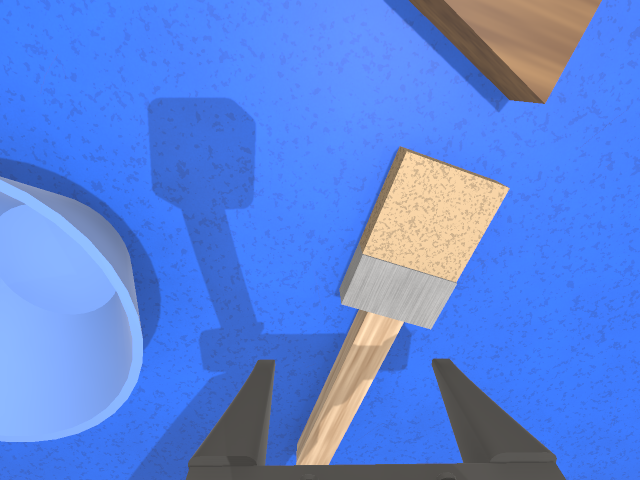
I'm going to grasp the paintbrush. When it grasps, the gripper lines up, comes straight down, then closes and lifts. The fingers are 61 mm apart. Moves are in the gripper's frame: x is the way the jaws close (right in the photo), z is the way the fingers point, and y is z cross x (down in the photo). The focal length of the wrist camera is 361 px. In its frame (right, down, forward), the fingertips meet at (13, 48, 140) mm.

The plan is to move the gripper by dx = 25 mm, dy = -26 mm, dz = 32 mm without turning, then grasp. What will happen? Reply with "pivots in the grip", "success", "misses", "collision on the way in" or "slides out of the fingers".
success

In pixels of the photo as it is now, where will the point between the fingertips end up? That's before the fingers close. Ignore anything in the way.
(404, 265)

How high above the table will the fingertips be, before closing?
8 mm
